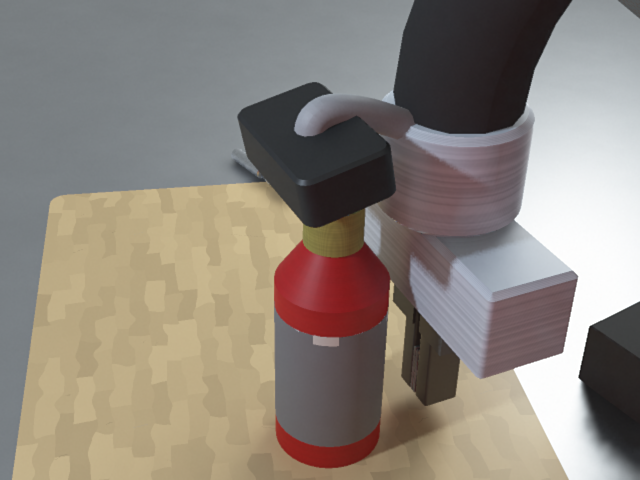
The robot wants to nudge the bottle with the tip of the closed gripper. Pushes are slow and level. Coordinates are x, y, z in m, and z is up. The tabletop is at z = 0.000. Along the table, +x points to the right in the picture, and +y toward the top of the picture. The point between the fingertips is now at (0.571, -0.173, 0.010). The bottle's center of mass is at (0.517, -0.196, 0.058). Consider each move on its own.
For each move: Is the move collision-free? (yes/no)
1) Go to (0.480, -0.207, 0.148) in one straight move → no
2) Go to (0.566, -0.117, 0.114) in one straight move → yes
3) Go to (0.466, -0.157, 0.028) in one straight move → no
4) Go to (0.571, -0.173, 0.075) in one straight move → yes
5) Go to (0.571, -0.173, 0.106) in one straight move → yes
